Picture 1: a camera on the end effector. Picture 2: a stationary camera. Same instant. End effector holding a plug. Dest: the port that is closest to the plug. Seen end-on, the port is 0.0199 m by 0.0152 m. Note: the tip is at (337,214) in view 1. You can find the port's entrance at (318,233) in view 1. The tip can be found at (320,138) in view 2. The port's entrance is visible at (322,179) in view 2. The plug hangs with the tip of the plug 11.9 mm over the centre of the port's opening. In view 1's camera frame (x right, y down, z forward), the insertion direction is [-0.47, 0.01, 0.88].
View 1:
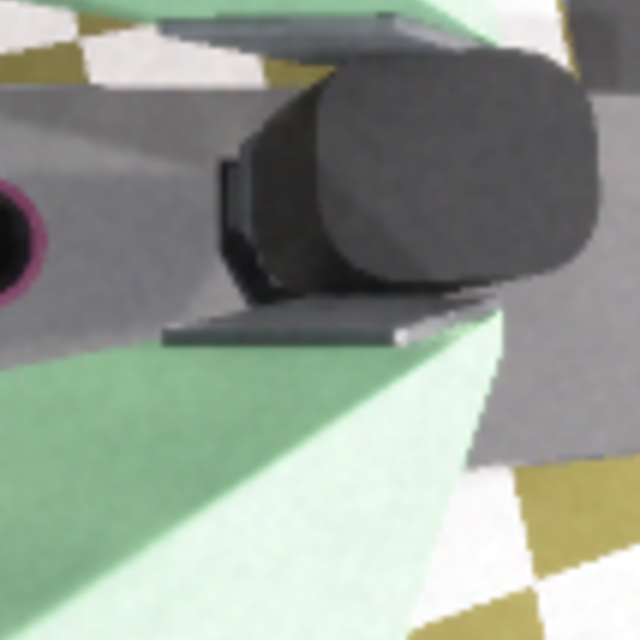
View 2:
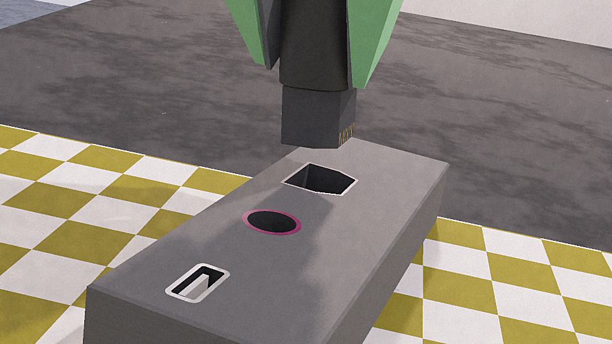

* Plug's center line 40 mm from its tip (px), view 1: (458,164)
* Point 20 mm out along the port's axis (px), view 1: (375,238)
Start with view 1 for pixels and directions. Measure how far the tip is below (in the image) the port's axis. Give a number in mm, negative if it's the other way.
-2.2
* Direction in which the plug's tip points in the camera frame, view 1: [-0.43, 0.13, 0.89]
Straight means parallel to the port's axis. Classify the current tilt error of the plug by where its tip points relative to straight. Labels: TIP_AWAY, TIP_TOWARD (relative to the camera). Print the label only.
TIP_AWAY
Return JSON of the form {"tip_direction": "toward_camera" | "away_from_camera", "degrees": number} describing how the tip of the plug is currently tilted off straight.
{"tip_direction": "away_from_camera", "degrees": 3}
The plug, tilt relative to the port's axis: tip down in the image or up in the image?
Down
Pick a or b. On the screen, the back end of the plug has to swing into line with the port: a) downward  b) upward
a
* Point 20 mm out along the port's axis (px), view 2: (335,110)
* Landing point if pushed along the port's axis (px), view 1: (305,212)
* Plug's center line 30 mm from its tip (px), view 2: (325,26)
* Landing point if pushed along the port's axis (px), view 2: (312,178)
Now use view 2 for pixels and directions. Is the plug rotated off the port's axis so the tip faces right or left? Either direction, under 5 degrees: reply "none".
Right
